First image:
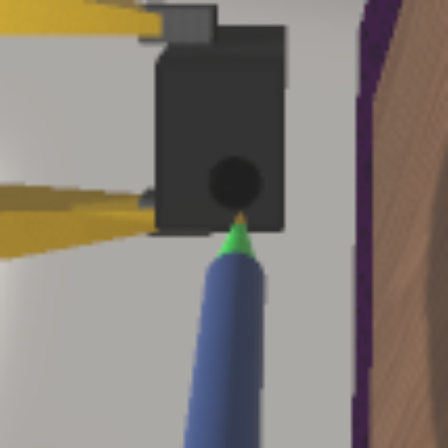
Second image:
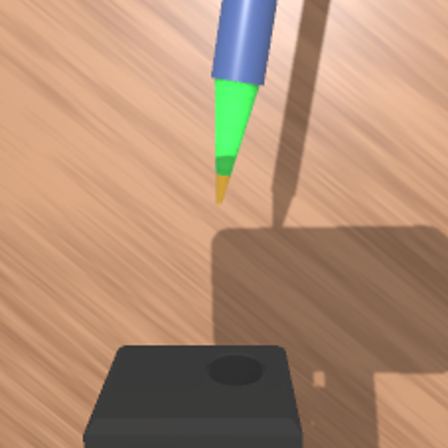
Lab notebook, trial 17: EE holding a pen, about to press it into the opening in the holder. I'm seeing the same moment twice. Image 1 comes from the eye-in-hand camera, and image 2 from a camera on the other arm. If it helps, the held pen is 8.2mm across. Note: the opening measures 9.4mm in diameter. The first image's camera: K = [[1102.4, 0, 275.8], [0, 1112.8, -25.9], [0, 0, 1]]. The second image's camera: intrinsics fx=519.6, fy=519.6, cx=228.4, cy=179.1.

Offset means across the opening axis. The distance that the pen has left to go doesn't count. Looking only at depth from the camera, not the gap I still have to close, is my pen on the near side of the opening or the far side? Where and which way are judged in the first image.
It's on the near side.
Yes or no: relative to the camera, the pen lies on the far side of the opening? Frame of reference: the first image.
No
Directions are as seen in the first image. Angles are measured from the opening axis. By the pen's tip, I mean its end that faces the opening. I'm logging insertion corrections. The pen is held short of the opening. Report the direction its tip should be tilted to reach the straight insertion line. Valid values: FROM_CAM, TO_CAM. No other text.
FROM_CAM
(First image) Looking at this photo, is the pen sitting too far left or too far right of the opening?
It's sitting too far right.
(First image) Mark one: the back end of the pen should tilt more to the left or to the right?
left
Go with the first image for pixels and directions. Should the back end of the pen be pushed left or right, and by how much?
Left, 2°
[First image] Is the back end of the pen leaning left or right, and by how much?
Right, 2°
